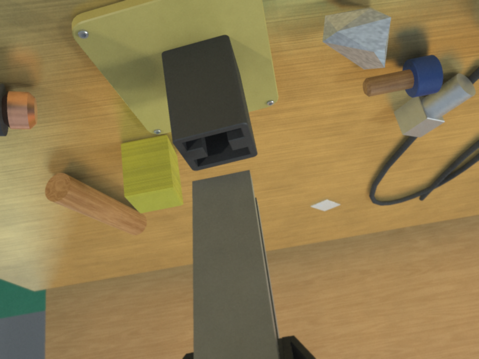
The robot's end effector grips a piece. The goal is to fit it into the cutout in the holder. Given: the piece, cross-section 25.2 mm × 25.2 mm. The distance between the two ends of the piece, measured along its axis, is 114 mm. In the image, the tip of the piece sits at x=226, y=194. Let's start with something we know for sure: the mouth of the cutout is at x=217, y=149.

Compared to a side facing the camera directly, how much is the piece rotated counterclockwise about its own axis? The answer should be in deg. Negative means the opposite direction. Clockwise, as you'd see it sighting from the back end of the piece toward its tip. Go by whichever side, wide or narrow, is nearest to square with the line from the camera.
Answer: 9
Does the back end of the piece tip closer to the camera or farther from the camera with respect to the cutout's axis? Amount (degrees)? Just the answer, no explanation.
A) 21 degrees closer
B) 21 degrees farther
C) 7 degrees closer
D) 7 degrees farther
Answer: A
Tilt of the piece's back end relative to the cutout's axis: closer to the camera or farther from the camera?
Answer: closer
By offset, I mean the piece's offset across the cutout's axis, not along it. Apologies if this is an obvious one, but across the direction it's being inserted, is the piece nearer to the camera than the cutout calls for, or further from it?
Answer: further
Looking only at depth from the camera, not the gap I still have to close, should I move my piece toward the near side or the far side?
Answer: Toward the near side.
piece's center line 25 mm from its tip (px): x=230, y=238
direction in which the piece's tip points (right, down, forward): [-0.09, -0.70, 0.71]
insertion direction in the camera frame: [-0.17, -0.90, 0.40]
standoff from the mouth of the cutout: 20 mm
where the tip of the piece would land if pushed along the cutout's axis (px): x=219, y=155
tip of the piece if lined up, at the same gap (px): x=224, y=189
